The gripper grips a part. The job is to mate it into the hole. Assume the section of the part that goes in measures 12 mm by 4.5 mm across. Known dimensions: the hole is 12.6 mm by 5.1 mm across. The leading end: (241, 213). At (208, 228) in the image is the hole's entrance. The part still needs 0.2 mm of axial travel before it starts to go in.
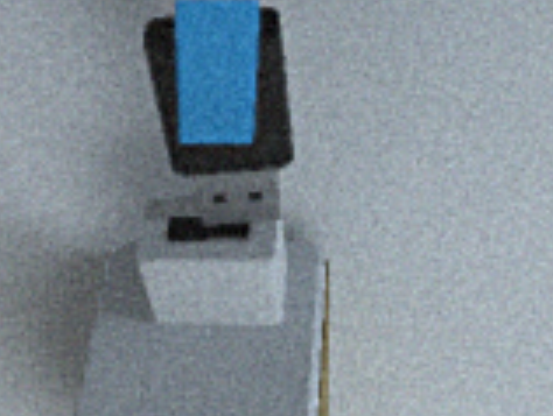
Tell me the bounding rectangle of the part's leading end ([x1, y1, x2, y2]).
[202, 200, 281, 226]
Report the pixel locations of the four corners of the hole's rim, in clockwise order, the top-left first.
(169, 216), (251, 215), (248, 240), (165, 241)
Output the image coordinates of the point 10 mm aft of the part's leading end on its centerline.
(234, 165)
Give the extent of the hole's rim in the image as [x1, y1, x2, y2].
[165, 215, 251, 241]
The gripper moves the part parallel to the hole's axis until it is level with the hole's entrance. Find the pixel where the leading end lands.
(241, 214)
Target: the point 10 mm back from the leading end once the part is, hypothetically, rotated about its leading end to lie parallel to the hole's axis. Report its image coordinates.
(233, 166)
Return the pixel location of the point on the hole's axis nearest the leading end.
(208, 227)
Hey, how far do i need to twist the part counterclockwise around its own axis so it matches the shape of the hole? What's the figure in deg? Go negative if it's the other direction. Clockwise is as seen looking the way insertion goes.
-5
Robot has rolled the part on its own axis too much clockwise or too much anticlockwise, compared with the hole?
anticlockwise
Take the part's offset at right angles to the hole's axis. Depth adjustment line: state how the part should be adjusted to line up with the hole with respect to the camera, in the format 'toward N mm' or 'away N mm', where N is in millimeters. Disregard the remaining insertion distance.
toward 1.7 mm
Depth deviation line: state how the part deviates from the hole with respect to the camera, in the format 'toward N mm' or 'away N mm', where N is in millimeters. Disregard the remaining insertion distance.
away 1.7 mm
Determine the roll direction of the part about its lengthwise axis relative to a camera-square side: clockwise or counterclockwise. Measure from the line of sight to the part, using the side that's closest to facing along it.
Clockwise
